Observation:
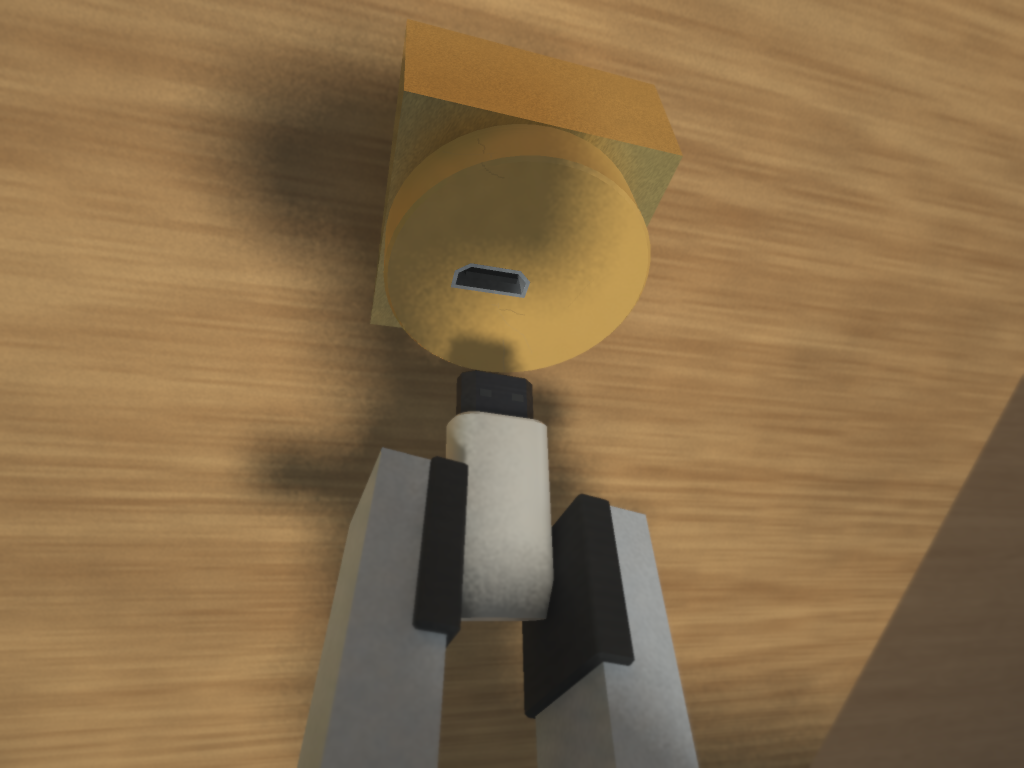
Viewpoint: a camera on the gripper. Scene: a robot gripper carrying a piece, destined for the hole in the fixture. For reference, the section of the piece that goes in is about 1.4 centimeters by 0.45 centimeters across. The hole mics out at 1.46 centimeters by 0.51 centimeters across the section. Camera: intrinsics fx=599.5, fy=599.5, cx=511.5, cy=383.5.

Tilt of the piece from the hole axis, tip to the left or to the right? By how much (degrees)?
6° right
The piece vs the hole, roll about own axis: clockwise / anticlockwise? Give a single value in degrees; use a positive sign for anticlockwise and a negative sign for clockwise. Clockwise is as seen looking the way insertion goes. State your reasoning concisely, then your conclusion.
Across its tip, its midline runs from (460,372) to (531,384)
Matched to the hole, that would run from (459,374) to (532,382)
So it's rolled about 6° clockwise
Answer: -6
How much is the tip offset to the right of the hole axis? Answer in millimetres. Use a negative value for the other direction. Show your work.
Tip at (496,378), hole at (492,280)
Gap along the axis ≈ 25.7 mm
Pushed straight in, it lands at (485,289)
Its miss has a component of 8.1 px to the left
Scale that way ≈ 4.73 px/mm
Offset = 8.1 / 4.73 = 1.7 mm
Answer: -1.7
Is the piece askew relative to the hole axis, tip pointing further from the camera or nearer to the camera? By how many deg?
17° nearer
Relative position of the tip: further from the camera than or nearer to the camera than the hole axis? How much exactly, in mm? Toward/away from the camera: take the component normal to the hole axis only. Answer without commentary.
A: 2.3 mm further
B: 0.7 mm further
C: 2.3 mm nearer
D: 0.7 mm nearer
A
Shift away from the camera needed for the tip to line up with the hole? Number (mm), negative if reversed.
-2.3
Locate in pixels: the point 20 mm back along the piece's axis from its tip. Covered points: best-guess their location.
(497,484)
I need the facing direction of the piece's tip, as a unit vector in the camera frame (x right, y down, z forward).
[-0.02, -0.91, 0.42]
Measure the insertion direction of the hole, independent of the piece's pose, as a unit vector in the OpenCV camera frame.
[-0.11, -0.74, 0.66]
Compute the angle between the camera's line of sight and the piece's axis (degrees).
65
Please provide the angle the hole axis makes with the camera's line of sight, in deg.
39
